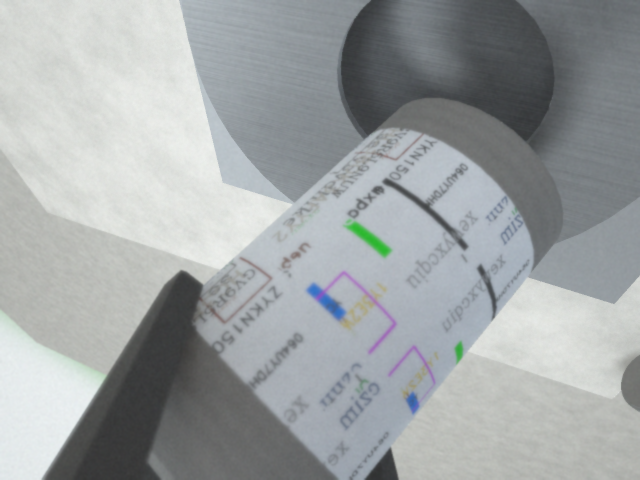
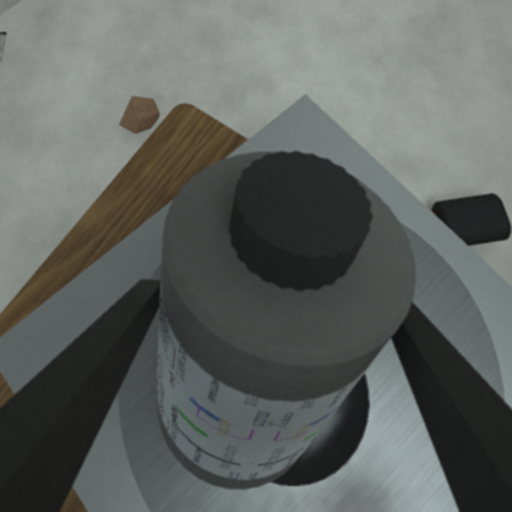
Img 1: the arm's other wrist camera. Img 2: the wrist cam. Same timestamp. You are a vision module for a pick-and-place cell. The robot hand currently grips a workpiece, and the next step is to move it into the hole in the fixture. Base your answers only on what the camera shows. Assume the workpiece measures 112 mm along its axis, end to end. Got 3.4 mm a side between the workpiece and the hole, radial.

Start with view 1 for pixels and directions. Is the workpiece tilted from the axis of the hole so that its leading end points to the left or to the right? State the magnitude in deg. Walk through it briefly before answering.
Leading end at (467, 181)
50 mm back along its center line: (349, 304)
If it were straight, that would be at (419, 322)
The difference has a component of 70.1 px to the left
At about 4.31 px/mm, that's 70.1 / 4.31 = 16.3 mm
Its rear end leans asin(16.3 / 50) = 19° that way, so its leading end points to the right
So: 19° right

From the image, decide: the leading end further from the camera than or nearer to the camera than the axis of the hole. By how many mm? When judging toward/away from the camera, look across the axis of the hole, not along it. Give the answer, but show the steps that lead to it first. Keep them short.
Leading end at (467, 181), hole at (435, 91)
Gap along the axis ≈ 19.6 mm
Pushed straight in, it lands at (480, 141)
Its miss has a component of 32.8 px further from the camera
Scale that way ≈ 2.92 px/mm
Offset = 32.8 / 2.92 = 11.2 mm
So: 11.2 mm further

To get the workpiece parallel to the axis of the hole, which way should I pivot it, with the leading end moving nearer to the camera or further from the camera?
Further

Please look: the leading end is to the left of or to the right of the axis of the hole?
Right
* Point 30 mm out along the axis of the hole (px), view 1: (405, 150)
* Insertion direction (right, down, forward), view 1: [0.40, -0.70, 0.59]
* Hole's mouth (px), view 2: (290, 393)
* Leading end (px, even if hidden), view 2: (235, 399)
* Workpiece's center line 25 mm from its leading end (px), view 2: (245, 371)
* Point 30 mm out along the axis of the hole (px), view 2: (297, 398)
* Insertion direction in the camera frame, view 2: [0.01, 0.39, 0.92]
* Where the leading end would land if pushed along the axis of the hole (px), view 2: (236, 396)
